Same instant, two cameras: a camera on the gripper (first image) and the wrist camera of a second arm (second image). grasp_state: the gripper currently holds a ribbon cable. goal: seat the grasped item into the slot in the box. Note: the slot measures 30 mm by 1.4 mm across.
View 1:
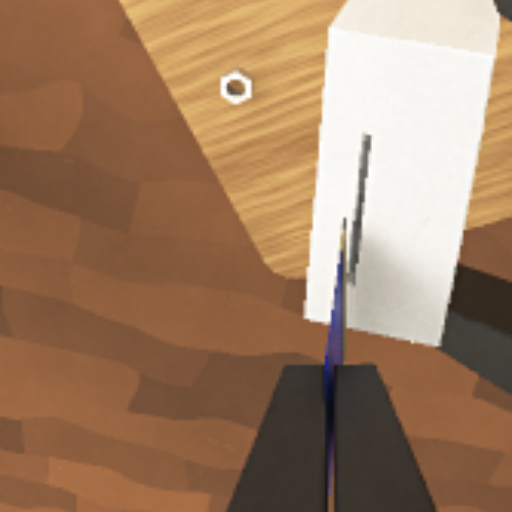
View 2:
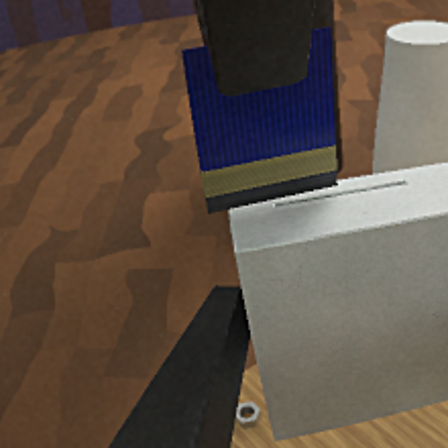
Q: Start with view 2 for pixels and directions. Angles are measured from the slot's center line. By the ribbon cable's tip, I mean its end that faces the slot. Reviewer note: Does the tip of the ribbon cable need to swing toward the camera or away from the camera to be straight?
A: The tip needs to swing 8° toward the camera.
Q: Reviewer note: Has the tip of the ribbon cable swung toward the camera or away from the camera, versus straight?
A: The tip has swung 8° away from the camera.
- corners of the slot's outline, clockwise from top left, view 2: (274, 203), (404, 181), (407, 183), (275, 205)
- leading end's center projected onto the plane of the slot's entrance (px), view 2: (274, 203)
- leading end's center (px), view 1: (345, 287)
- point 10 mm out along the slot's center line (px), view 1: (346, 245)
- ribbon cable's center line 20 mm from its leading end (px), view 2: (264, 113)
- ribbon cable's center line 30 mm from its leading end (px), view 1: (331, 404)
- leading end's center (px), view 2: (273, 198)
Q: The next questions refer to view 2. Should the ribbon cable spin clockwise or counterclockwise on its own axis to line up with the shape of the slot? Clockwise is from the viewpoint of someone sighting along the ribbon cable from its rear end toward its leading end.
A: clockwise
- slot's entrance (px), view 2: (341, 193)
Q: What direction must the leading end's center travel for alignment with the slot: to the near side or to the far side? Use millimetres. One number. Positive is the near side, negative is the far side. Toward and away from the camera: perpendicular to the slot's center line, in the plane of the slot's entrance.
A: -1.7
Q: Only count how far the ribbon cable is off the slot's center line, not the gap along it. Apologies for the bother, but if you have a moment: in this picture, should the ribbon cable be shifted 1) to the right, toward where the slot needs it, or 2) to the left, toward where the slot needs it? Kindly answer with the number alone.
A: 1
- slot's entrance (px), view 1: (358, 213)
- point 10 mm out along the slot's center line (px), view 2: (338, 150)
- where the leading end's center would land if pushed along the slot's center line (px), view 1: (346, 284)
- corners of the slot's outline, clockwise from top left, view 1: (363, 134), (371, 135), (353, 285), (345, 283)
